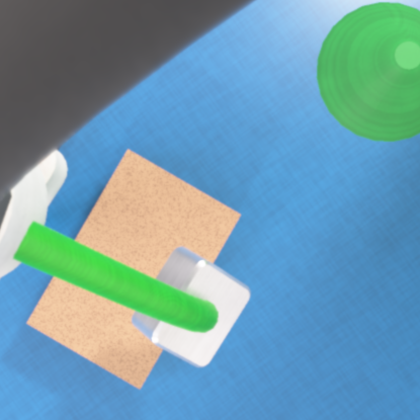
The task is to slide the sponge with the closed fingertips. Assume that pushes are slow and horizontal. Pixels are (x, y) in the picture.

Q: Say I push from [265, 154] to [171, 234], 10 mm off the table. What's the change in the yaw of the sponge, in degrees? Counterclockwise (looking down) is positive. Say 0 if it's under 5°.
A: 0
